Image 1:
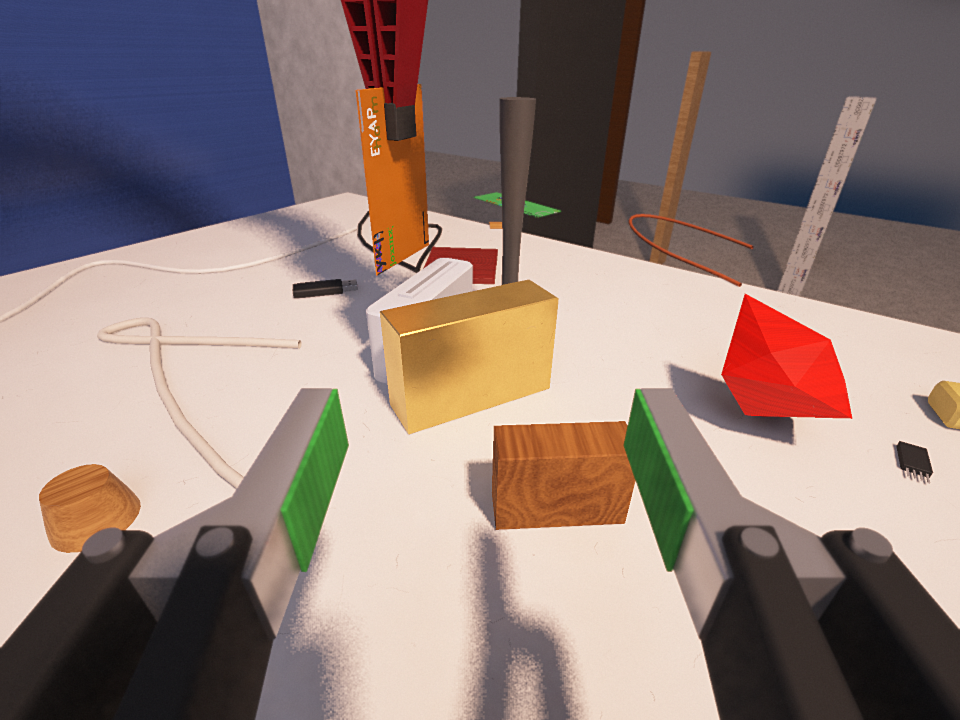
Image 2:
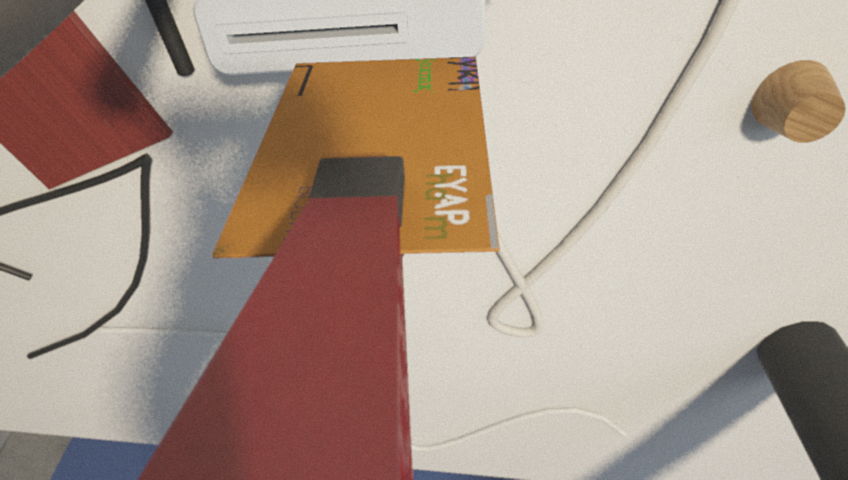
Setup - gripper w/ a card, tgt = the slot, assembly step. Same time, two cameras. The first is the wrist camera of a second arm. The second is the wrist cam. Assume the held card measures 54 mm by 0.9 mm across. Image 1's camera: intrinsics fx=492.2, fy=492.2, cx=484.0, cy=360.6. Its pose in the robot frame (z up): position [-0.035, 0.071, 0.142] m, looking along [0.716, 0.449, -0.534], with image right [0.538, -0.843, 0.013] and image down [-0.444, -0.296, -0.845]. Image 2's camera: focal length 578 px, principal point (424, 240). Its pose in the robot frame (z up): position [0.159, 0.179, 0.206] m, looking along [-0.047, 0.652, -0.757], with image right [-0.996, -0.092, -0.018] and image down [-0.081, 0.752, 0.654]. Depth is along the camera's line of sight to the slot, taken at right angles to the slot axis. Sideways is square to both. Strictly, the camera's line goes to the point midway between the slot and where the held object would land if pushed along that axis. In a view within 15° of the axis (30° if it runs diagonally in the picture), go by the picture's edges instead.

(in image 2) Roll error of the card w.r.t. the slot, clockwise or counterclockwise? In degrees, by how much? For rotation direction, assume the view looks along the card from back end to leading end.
1° clockwise

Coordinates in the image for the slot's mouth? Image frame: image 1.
(430, 276)

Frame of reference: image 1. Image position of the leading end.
(404, 259)

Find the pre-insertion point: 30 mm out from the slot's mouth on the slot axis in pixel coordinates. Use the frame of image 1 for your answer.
(428, 228)

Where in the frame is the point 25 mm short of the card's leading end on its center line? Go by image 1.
(401, 215)

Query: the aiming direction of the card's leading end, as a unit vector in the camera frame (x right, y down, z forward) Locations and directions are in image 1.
[-0.01, 0.85, 0.53]

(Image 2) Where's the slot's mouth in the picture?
(312, 33)

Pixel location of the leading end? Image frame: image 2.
(385, 60)

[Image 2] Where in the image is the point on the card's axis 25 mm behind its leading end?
(379, 100)

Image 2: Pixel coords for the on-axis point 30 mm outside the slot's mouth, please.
(294, 74)

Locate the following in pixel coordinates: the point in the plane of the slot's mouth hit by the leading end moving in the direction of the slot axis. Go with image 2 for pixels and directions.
(389, 35)

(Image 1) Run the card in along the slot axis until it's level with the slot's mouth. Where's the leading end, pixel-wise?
(407, 290)

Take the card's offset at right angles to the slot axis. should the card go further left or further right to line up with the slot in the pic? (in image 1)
further right

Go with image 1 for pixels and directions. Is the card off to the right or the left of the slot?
It's off to the left.

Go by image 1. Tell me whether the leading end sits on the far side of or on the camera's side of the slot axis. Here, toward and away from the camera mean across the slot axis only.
camera's side
